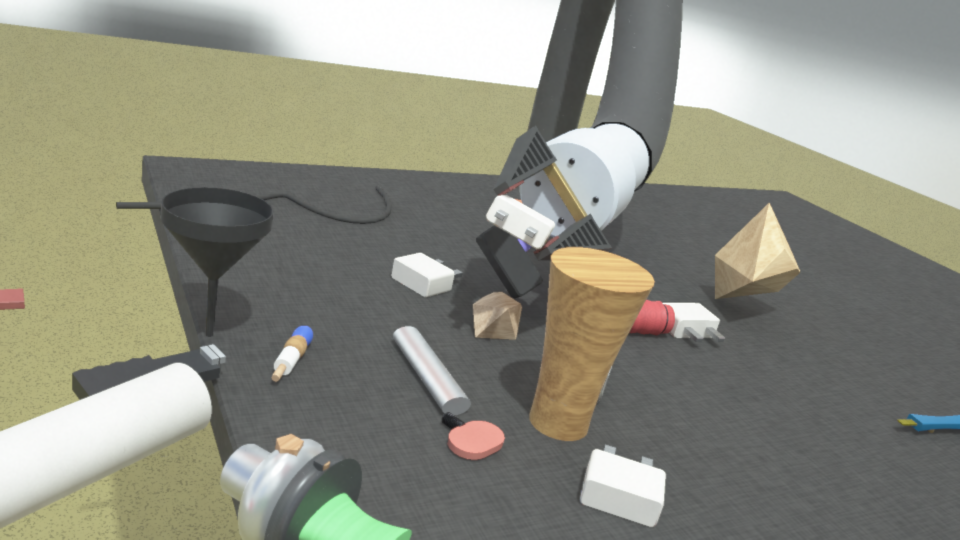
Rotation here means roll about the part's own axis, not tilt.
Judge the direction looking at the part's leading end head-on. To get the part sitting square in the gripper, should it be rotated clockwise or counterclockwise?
Clockwise
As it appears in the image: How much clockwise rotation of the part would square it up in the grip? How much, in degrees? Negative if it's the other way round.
28.3
